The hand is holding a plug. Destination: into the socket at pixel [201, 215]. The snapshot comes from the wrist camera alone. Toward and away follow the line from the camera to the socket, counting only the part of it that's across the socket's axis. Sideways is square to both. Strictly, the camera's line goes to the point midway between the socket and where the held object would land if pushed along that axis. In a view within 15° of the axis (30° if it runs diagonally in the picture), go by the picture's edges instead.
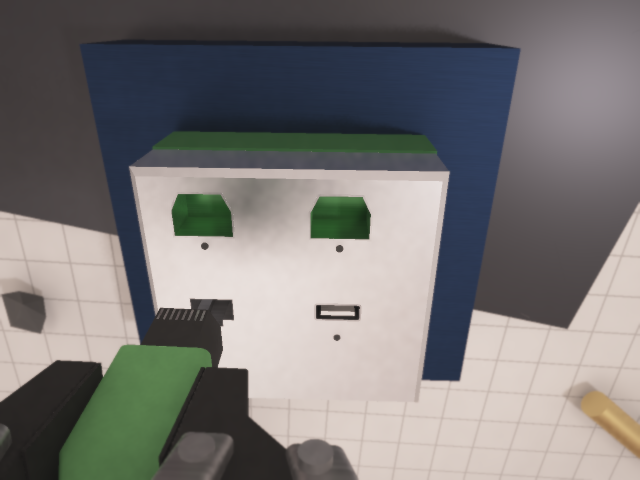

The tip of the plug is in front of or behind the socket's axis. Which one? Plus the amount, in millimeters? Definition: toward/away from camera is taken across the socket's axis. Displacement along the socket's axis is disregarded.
12.7 mm behind
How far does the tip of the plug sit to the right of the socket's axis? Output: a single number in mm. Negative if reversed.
9.9
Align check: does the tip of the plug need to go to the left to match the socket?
yes
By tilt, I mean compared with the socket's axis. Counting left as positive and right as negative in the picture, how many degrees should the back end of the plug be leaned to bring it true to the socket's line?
2°
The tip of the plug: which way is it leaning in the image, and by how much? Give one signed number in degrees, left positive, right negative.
2°
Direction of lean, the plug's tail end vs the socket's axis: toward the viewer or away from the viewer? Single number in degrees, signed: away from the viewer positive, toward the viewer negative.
4
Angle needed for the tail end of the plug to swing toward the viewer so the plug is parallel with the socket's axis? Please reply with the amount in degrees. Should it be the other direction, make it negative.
4
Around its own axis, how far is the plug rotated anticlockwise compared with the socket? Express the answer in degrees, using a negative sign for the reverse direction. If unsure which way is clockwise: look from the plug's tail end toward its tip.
-2
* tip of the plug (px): [187, 328]
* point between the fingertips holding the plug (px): [155, 413]
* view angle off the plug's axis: 44°
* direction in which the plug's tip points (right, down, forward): [0.03, -0.50, 0.86]
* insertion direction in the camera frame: [0.03, -0.43, 0.90]
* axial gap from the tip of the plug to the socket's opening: 26.1 mm
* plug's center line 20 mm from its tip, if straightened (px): [156, 394]
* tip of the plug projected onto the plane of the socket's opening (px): [215, 270]
